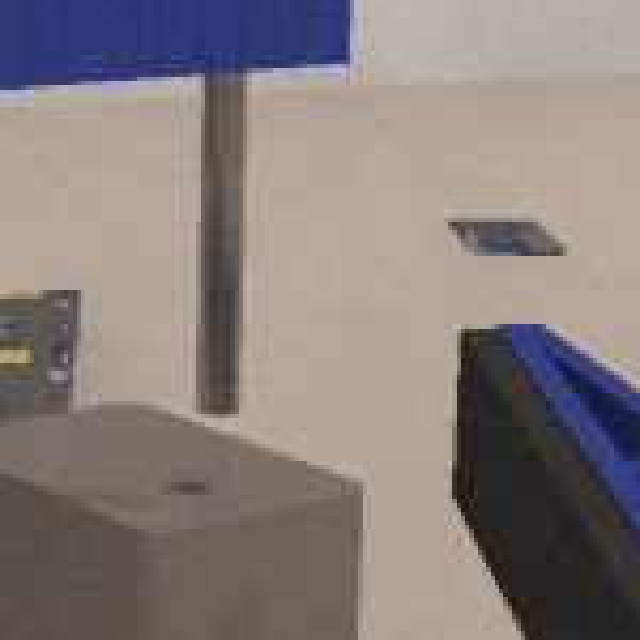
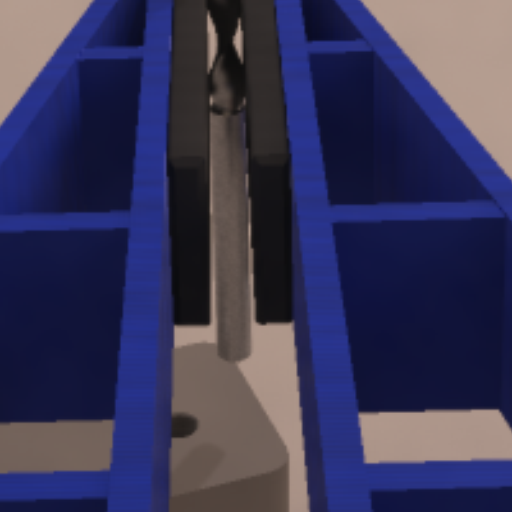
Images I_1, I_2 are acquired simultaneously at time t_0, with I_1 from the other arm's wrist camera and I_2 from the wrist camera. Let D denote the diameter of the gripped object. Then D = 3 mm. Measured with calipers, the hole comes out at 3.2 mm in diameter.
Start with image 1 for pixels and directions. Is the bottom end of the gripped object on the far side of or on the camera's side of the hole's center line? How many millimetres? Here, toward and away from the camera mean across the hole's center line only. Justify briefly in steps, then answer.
Image 1: bottom at (218, 411), hole at (185, 486)
Image 2: bottom at (234, 354), hole at (178, 425)
Let g be the gap along the axis, d the offset away from image 1's camera, and s the offset to the right in image 1
s ≈ 2.1 mm
In image 1 it looks 5.1 mm out along the axis: 0.96 g + 0.29 d = 5.1
In image 2 it looks 5.1 mm across the axis (right is positive): -0.92 d + 0.38 s = 5.1
Solving: g = 6.7 mm, d = -4.7 mm
Final answer: 4.7 mm to the camera's side

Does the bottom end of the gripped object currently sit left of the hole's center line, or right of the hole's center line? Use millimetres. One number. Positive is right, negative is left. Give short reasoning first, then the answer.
Bottom at (218, 411), hole at (185, 486)
Gap along the axis ≈ 6.7 mm
Pushed straight in, it lands at (216, 507)
Its miss has a component of 31.0 px right
Scale that way ≈ 14.59 px/mm
Offset = 31.0 / 14.59 = 2.1 mm
Final answer: 2.1
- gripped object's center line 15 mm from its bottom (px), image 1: (222, 191)
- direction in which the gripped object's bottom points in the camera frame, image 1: [0.00, 0.98, 0.19]
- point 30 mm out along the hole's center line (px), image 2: (164, 112)
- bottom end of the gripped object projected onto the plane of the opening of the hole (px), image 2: (236, 420)

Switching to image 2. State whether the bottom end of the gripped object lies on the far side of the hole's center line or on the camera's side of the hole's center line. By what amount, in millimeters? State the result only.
0.3 mm to the far side
